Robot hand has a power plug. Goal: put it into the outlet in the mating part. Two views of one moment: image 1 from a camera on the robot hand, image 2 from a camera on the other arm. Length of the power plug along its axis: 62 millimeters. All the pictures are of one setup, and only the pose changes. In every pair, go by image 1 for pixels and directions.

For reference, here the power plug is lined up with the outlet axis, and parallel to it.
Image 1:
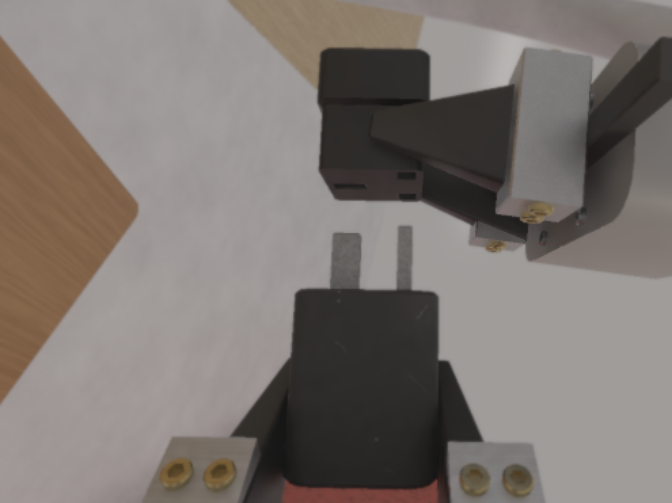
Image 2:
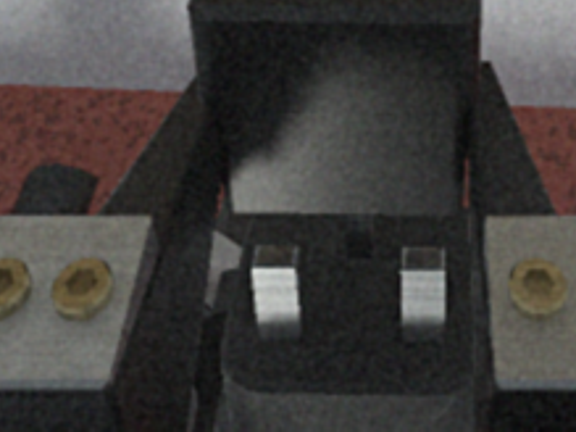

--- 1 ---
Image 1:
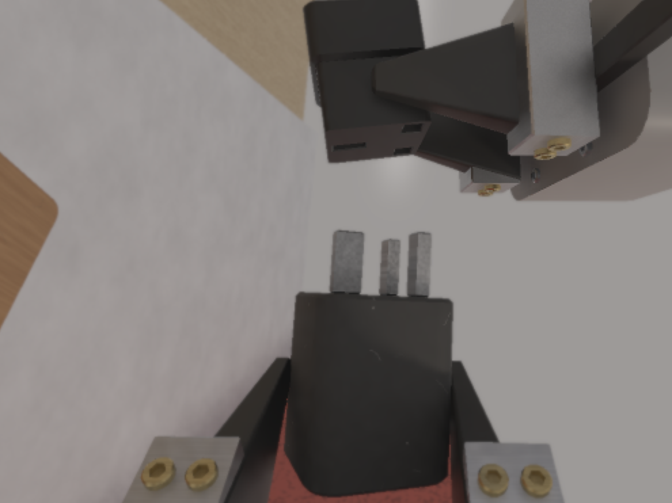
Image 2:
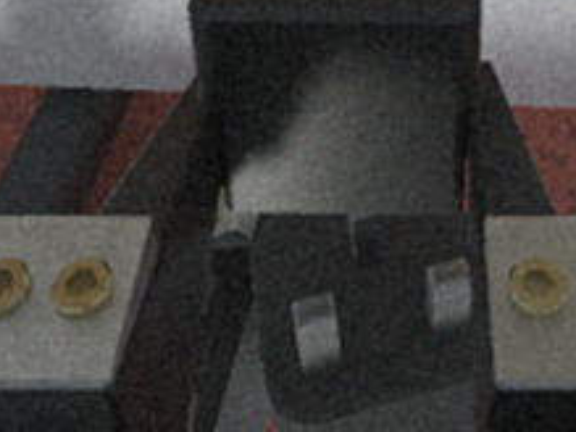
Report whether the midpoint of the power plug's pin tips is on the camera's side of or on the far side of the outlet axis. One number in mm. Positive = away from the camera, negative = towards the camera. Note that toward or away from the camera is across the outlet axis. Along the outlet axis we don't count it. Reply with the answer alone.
2
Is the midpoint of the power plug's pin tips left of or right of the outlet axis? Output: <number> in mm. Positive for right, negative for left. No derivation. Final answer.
-4
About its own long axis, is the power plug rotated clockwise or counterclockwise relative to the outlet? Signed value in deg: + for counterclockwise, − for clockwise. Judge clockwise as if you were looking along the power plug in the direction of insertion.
-16
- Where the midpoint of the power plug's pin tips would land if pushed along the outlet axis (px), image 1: (362, 147)

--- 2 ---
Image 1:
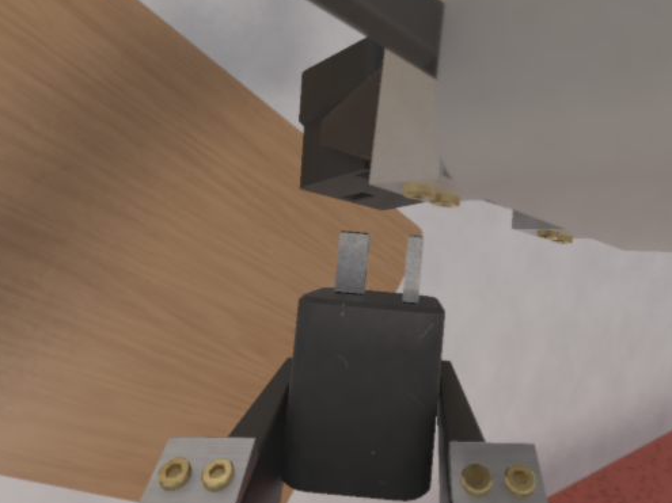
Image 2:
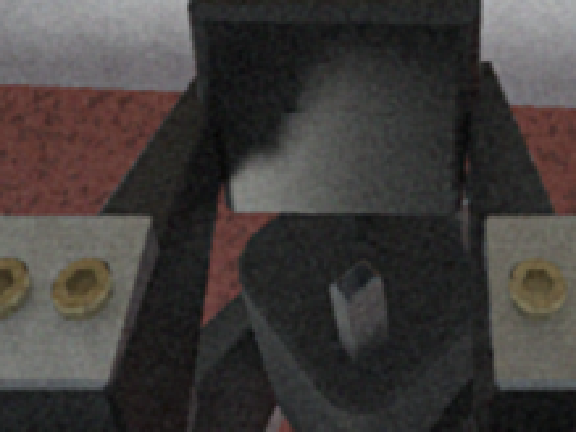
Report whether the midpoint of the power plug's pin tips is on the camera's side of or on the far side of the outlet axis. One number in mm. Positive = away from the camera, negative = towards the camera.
2
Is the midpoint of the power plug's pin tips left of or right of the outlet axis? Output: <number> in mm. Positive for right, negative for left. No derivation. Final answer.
2
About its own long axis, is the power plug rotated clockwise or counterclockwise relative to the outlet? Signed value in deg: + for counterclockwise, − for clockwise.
-42
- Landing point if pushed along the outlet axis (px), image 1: (383, 195)

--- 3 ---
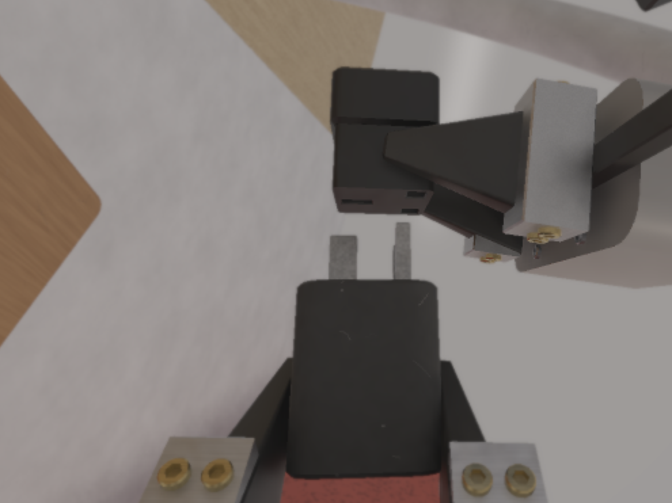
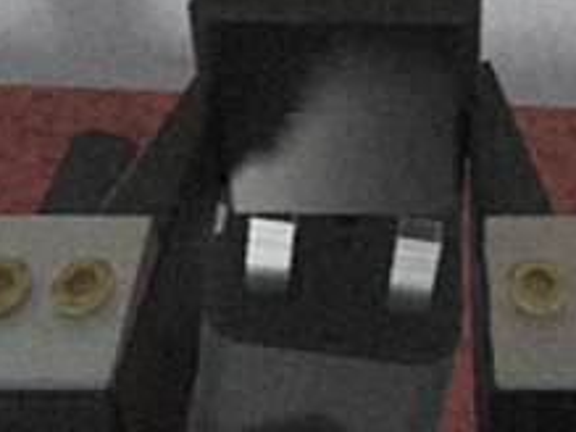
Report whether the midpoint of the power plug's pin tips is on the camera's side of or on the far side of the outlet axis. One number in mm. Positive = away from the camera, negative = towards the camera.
0
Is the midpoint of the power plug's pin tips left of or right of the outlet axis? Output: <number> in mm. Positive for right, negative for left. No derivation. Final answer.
-4
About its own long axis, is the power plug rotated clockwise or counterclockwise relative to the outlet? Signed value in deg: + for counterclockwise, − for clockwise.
1
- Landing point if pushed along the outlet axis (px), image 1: (370, 202)

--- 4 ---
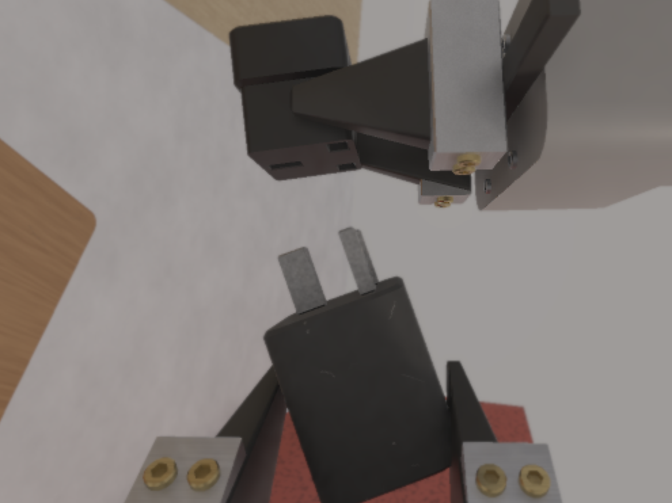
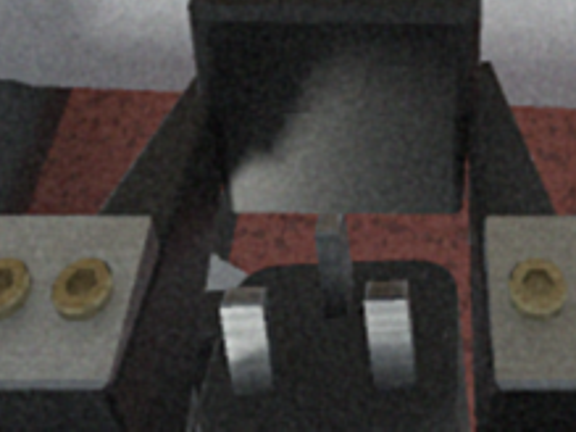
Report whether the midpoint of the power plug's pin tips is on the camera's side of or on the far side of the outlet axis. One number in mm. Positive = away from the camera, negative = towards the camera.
-5
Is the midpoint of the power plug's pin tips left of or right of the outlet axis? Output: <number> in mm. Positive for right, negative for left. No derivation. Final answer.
-1
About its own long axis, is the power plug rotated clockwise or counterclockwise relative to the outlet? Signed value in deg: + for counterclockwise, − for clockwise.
1
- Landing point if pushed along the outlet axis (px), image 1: (307, 157)
